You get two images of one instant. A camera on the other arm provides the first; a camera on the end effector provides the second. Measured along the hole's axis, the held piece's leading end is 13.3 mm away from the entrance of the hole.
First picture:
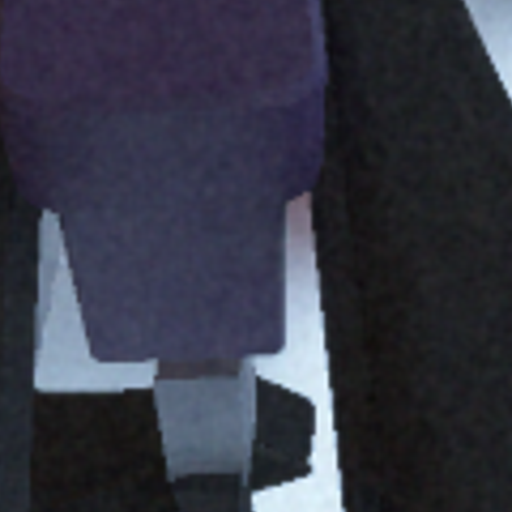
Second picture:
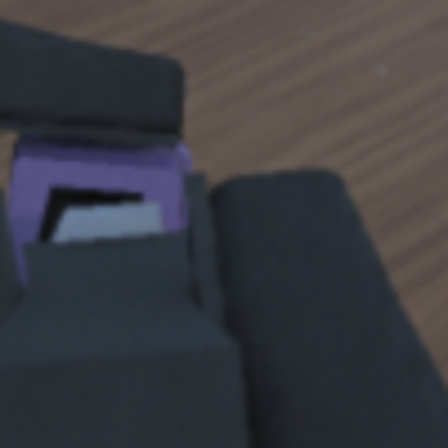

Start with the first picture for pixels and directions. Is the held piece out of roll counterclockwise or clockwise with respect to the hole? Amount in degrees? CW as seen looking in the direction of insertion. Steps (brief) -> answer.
Across its tip, its midline runs from (162, 327) to (246, 335)
Matched to the hole, that would run from (161, 333) to (247, 329)
So it's rolled about 10° counterclockwise
=> 10° counterclockwise

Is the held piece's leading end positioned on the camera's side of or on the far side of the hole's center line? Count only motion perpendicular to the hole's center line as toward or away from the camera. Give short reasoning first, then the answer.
Tip at (204, 331), hole at (184, 255)
Gap along the axis ≈ 13.3 mm
Pushed straight in, it lands at (194, 226)
Its miss has a component of 27.4 px away from the camera
Scale that way ≈ 15.0 px/mm
Offset = 27.4 / 15.0 = 1.8 mm
=> far side

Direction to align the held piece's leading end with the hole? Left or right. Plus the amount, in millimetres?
0.7 mm left
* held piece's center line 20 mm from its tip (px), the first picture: (215, 447)
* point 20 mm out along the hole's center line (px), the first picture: (199, 399)
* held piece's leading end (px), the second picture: (115, 242)
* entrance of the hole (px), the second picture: (93, 228)
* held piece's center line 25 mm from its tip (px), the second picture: (110, 298)
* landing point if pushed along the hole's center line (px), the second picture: (117, 222)
